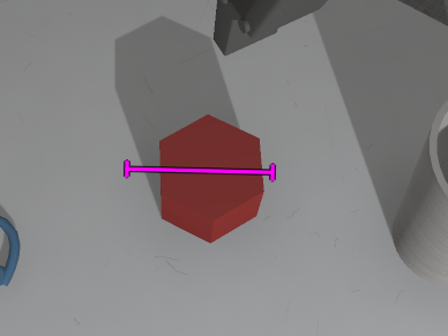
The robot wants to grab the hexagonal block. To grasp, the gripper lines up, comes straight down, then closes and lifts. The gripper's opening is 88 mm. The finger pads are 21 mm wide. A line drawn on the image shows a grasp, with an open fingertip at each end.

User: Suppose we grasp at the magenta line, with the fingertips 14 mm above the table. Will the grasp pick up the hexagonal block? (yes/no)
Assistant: yes
